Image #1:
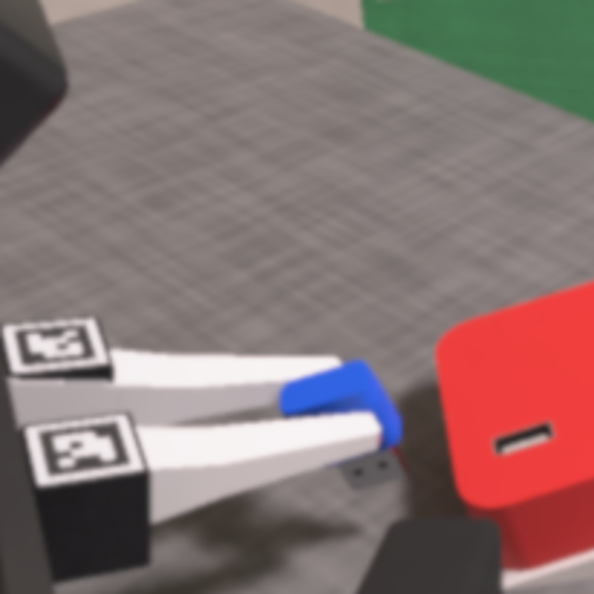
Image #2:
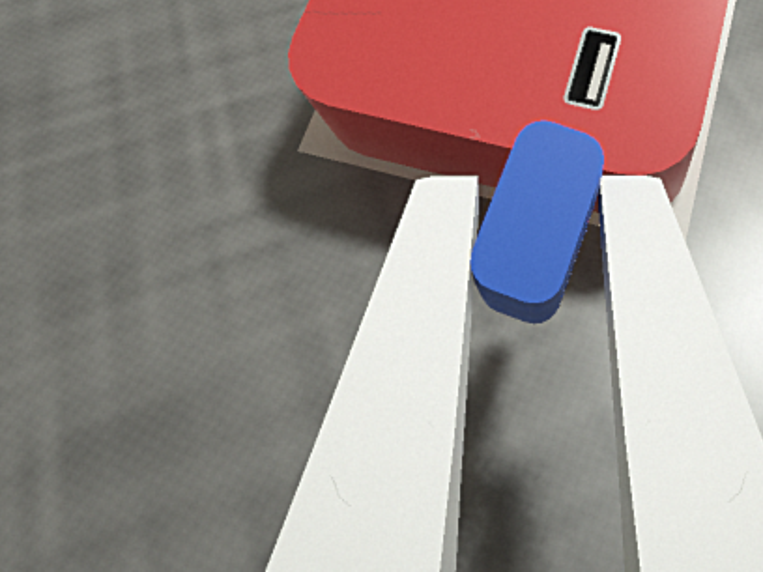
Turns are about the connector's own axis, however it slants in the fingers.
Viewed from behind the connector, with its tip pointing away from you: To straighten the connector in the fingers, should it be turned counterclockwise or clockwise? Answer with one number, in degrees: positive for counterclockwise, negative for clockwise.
20

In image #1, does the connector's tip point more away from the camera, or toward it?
Away
